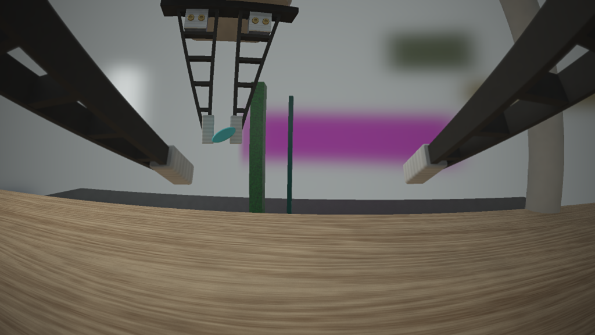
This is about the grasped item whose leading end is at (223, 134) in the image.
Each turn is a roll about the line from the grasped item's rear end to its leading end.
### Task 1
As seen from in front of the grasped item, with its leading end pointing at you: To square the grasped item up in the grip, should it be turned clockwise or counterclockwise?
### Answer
Clockwise

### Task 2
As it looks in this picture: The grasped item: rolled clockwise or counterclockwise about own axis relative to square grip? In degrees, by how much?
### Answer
Counterclockwise, 28°

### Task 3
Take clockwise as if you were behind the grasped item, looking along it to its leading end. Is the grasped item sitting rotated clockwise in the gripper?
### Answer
Yes

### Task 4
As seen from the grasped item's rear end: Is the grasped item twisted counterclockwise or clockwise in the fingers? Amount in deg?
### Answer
Clockwise, 28°
